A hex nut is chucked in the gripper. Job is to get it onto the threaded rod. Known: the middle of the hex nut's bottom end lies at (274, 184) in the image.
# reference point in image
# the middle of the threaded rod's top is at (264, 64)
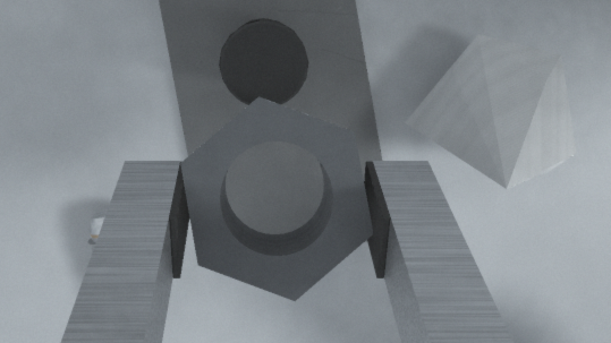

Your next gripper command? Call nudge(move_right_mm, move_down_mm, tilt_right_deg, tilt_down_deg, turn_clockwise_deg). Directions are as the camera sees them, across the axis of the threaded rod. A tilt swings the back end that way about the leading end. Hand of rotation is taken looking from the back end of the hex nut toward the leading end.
nudge(-2.1, -24.3, 1, 7, 0)
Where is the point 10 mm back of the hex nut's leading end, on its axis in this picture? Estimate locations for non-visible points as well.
(275, 192)
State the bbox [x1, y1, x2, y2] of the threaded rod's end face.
[222, 23, 305, 105]
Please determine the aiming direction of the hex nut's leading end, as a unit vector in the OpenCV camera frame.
[0.01, 0.06, 1.00]
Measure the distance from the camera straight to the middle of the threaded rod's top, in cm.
13.6 cm
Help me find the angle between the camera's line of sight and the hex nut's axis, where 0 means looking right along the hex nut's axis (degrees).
8.4
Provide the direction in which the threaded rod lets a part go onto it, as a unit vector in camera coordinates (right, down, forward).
[0.00, -0.06, 1.00]
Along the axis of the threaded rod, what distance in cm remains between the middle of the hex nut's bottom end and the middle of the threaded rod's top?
Hard to tell when looking along the axis: probably 0.10 to 1.60 cm. A look from the side would settle it.
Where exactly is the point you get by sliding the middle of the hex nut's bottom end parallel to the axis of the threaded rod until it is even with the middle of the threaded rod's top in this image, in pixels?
(273, 174)
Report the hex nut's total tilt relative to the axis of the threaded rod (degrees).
7.1
